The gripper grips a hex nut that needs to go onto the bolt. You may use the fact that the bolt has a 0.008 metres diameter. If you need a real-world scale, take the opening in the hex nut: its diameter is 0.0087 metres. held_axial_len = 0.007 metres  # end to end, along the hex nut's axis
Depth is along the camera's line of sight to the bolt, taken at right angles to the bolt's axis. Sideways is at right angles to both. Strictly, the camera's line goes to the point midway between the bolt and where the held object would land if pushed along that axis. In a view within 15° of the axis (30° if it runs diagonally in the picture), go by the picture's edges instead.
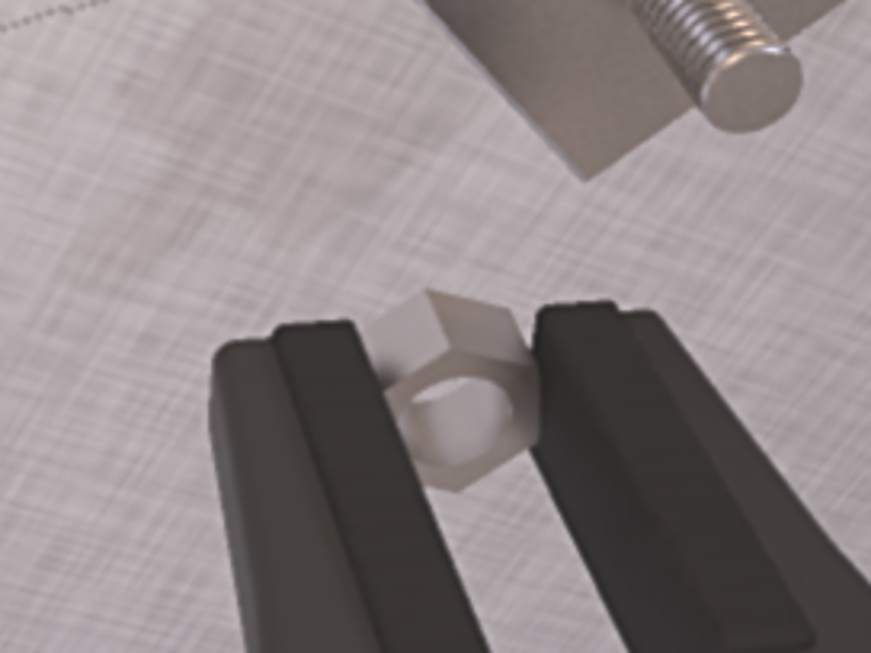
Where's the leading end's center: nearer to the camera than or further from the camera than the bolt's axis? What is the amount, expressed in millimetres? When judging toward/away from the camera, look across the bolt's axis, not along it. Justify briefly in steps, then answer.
Leading end at (427, 358), bolt at (754, 92)
Gap along the axis ≈ 1.4 mm
Pushed straight on, it lands at (421, 345)
Its miss has a component of 71.5 px further from the camera
Scale that way ≈ 9.89 px/mm
Offset = 71.5 / 9.89 = 7.2 mm
Final answer: further, 7.2 mm

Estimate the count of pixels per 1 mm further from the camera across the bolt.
10.3

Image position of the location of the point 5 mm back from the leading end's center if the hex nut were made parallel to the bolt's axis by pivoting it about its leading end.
(446, 405)
